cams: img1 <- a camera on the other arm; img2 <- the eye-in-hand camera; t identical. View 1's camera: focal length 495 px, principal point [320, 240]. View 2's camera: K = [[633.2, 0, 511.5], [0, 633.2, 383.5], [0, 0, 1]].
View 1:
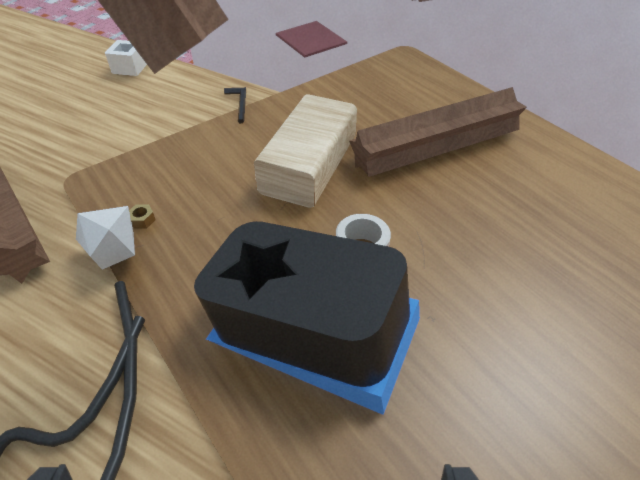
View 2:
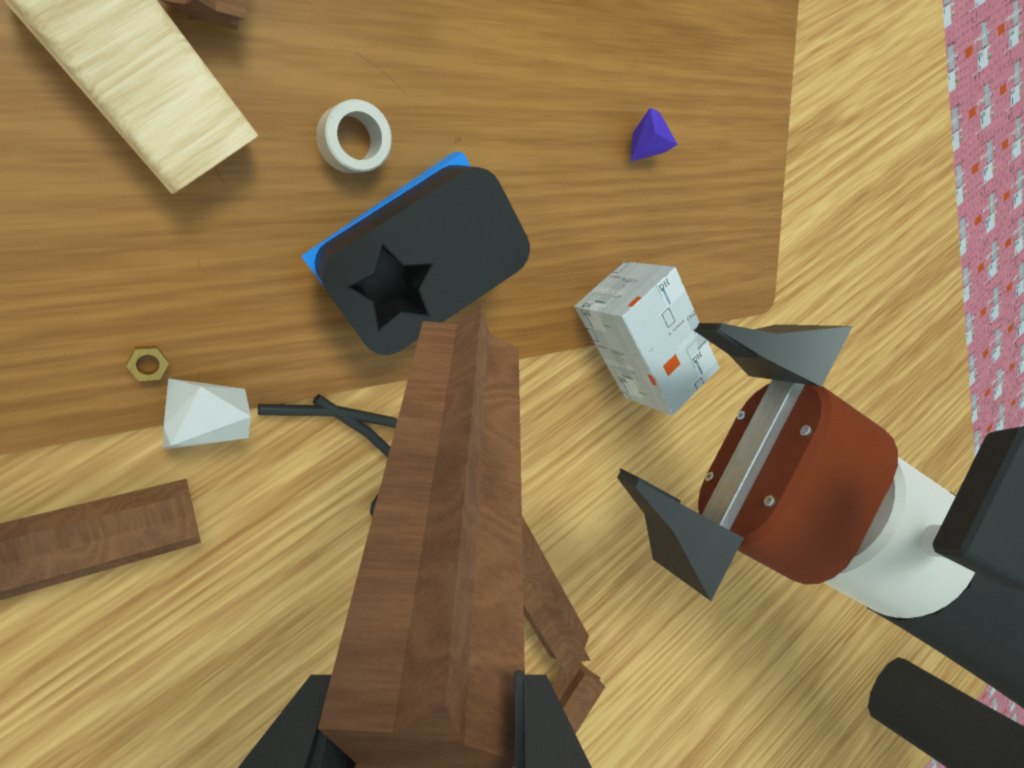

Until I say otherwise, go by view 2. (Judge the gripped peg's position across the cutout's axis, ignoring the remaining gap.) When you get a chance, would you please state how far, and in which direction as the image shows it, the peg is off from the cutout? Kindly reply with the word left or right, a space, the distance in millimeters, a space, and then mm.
right 1.3 mm

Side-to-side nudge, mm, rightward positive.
-1.3 mm

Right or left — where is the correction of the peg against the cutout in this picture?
Left

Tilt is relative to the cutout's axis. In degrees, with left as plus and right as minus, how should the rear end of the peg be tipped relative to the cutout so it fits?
-21.0°

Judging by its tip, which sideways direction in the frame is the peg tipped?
Right

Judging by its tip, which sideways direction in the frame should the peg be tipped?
Left

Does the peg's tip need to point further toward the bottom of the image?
Yes

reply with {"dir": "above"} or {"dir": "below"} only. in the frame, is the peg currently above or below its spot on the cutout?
{"dir": "above"}

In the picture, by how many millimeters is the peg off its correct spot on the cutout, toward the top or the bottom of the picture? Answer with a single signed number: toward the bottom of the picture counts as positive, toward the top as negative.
-2.4 mm

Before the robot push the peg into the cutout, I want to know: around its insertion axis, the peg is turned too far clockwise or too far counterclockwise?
Too far clockwise

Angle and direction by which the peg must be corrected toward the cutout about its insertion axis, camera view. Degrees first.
26.9° counterclockwise

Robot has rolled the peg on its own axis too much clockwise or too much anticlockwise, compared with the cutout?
clockwise
